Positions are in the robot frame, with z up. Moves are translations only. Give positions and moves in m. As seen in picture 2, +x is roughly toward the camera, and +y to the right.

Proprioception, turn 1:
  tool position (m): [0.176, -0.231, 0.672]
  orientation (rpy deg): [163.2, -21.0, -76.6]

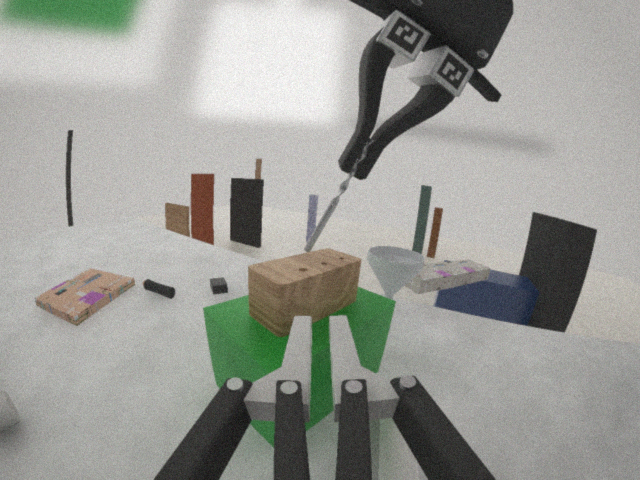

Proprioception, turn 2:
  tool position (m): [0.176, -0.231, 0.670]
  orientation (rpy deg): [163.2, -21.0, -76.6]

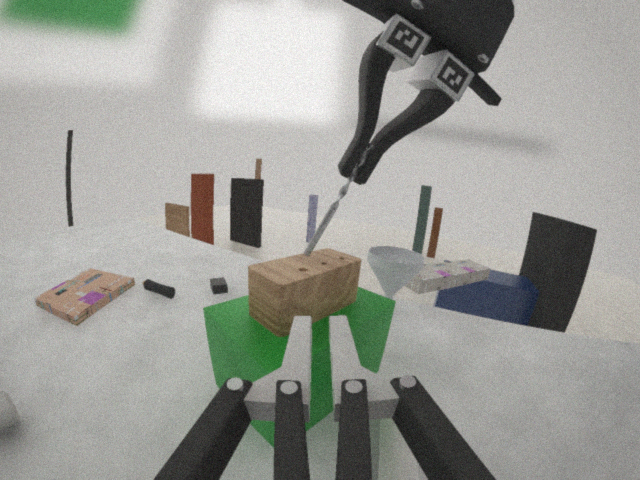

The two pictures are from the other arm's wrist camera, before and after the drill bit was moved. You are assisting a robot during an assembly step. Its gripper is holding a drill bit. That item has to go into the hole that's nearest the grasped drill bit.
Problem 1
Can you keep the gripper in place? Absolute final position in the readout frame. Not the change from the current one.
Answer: [0.176, -0.231, 0.670]
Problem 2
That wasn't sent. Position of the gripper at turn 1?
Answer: [0.176, -0.231, 0.672]
